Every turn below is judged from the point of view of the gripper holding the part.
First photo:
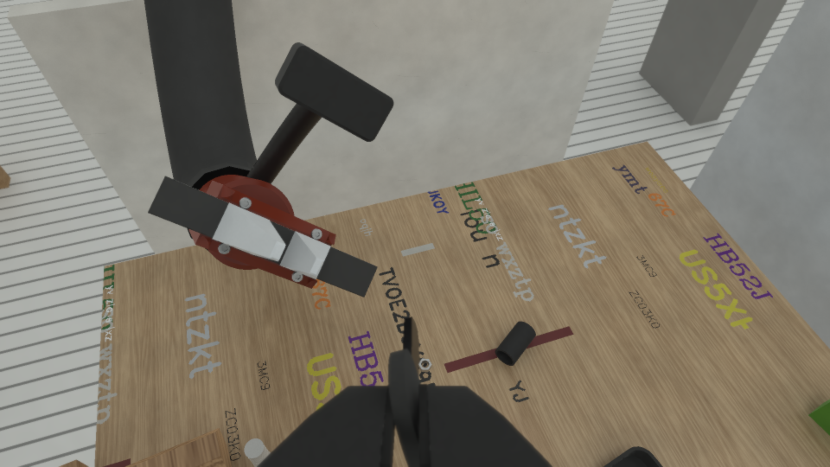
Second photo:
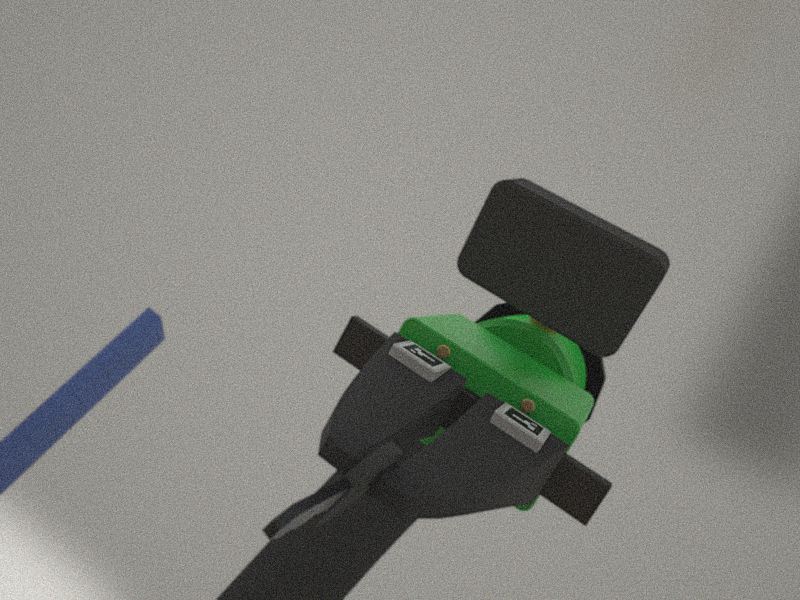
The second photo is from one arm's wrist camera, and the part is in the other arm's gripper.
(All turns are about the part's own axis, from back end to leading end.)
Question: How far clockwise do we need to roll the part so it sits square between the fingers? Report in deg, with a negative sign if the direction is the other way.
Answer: +14.9
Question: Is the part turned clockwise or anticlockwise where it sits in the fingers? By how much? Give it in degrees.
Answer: Anticlockwise, 14.9°
